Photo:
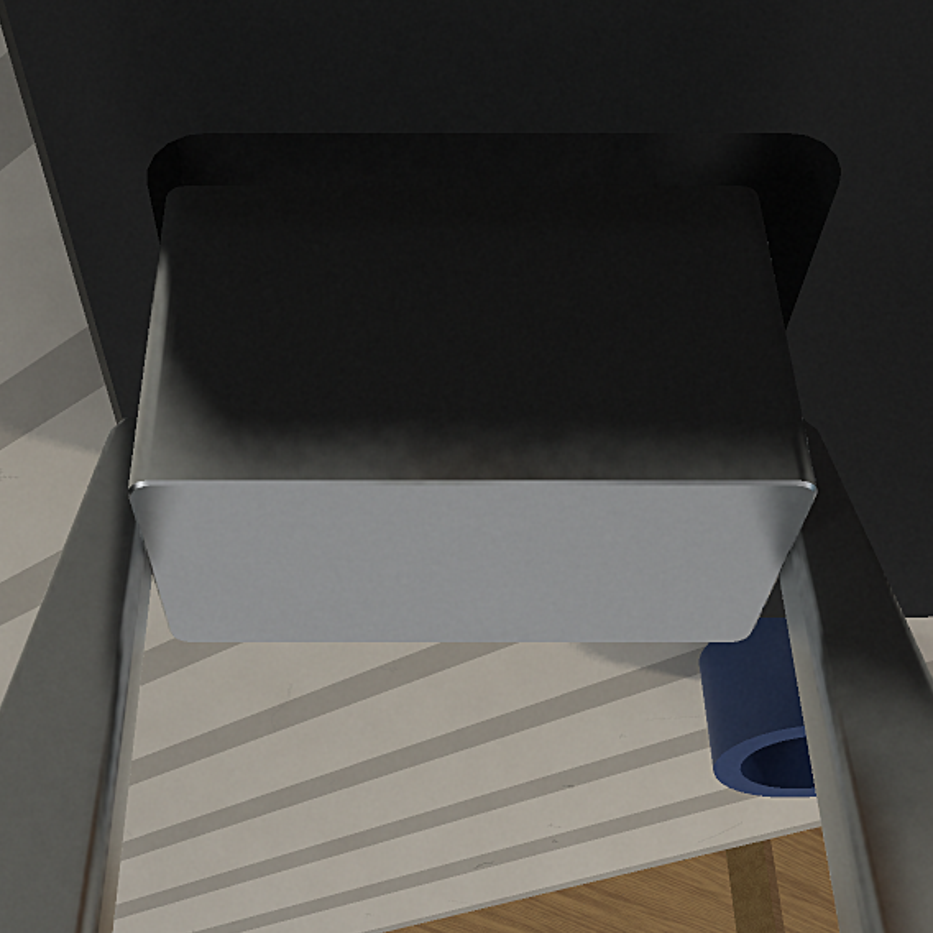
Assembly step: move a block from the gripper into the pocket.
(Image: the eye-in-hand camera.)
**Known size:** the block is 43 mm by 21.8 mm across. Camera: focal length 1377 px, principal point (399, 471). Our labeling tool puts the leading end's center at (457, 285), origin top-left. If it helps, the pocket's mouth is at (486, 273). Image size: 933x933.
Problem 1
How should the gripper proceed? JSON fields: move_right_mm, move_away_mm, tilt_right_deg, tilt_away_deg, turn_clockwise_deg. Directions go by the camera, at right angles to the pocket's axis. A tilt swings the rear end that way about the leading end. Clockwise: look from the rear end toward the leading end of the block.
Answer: {"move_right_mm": 2.3, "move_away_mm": -1.0, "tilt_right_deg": 0, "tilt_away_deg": 0, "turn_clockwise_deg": 0}
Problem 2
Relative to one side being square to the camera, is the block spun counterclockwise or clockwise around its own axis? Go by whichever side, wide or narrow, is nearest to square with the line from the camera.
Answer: clockwise
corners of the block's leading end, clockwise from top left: (163, 183), (762, 183), (706, 370), (199, 370)
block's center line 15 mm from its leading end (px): (462, 442)
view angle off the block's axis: 48.6 degrees
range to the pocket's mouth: 10.8 cm
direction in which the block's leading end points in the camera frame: [0.00, -0.83, 0.55]
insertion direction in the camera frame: [0.00, -0.83, 0.56]
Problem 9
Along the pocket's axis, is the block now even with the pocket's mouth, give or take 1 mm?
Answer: yes
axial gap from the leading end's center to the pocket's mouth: 0.2 mm
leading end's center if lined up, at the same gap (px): (486, 274)
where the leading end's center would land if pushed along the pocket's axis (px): (457, 283)
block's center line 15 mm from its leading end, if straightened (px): (462, 441)
